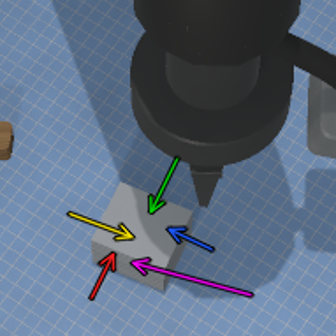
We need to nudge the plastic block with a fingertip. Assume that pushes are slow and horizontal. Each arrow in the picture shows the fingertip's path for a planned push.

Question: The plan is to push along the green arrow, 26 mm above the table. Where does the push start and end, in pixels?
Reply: From (177, 158) to (151, 212)

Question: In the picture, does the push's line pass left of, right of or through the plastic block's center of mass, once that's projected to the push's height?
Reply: Through it

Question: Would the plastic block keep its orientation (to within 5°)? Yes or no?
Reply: Yes
